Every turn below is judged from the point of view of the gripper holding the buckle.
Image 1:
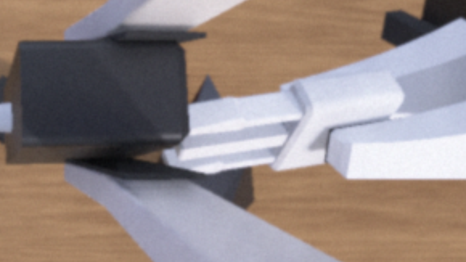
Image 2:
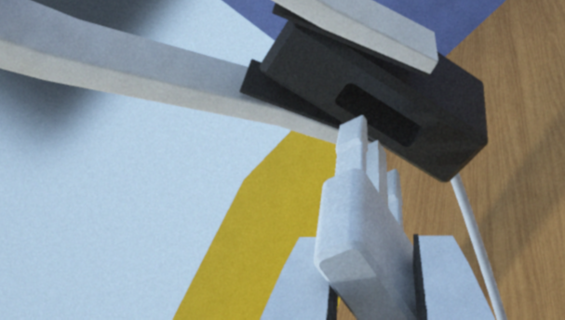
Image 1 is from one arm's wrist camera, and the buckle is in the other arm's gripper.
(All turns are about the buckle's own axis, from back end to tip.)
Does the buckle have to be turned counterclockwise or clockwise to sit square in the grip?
clockwise
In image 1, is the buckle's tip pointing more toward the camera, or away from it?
toward
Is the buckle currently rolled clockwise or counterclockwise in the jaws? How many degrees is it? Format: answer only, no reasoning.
counterclockwise, 27°
